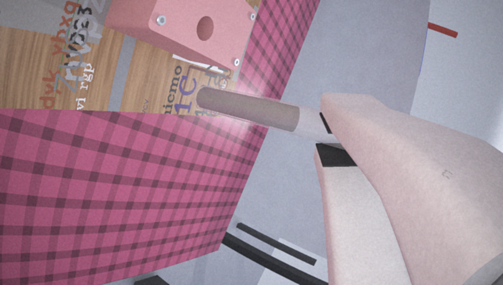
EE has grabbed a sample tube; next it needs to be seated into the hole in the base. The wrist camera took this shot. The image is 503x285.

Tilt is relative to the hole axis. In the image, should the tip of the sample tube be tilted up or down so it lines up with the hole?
up

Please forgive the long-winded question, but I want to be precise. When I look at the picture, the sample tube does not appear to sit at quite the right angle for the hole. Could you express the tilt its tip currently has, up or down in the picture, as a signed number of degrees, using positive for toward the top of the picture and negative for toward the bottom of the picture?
-4°

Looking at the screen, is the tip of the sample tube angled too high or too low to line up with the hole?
Too low

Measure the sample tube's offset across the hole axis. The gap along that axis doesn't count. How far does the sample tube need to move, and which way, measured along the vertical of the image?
33.9 mm toward the top

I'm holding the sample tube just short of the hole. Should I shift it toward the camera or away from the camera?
I should shift it away from the camera.

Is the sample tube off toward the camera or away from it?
toward

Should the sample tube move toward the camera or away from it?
away
